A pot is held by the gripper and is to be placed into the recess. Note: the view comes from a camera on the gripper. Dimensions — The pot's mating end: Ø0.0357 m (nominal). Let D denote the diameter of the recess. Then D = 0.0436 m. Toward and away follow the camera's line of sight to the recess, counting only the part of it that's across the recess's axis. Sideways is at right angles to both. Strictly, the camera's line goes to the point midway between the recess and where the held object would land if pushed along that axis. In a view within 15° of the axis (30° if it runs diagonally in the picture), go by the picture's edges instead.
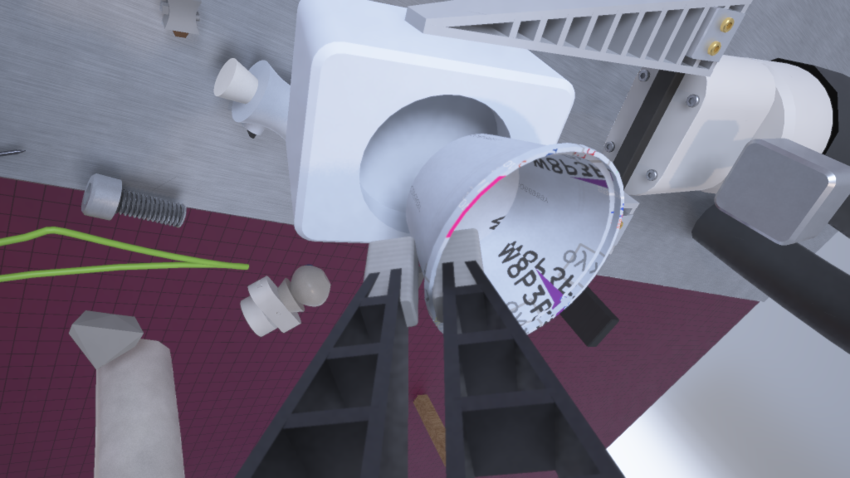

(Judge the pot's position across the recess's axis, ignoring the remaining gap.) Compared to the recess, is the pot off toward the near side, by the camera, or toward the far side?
Toward the far side, 5.9 mm.
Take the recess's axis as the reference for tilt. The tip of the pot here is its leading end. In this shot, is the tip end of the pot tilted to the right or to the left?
It's tilted to the left.
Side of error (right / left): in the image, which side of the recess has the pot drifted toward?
Right
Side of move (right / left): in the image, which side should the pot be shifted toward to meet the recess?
Left
